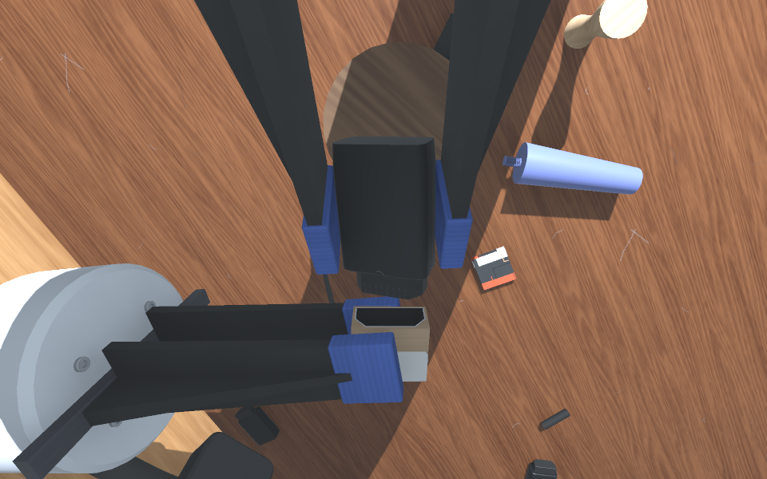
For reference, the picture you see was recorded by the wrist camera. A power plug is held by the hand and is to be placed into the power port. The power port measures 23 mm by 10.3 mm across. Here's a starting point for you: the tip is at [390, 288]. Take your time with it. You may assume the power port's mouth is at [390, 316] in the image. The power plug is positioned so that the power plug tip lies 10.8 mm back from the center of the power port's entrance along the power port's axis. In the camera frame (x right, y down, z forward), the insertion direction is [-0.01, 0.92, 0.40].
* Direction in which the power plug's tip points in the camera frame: [0.05, 0.92, 0.40]
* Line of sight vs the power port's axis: 55°
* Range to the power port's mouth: 12.8 cm
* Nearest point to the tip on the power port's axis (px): [390, 289]
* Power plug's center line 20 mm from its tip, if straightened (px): [391, 232]
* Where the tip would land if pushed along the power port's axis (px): [389, 316]
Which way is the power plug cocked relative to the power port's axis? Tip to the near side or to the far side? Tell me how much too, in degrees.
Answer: 0°
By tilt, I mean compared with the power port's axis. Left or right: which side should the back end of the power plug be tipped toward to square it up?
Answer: Right
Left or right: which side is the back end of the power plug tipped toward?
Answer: Left
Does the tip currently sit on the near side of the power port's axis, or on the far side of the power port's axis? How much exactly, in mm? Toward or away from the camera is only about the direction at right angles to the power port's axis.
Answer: 0.2 mm to the far side
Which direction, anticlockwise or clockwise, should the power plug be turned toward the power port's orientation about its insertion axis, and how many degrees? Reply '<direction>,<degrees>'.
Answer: anticlockwise,21
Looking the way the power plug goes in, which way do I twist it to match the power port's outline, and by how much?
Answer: Counterclockwise, 21°
